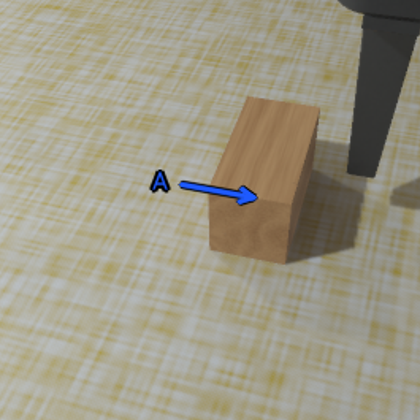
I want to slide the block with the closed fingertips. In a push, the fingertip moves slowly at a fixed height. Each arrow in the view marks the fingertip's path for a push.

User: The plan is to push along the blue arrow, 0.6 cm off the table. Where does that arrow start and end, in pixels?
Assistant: From [182, 184] to [253, 197]

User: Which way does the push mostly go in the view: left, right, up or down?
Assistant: right

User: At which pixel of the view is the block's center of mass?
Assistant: [265, 177]

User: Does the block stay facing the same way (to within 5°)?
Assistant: Yes.
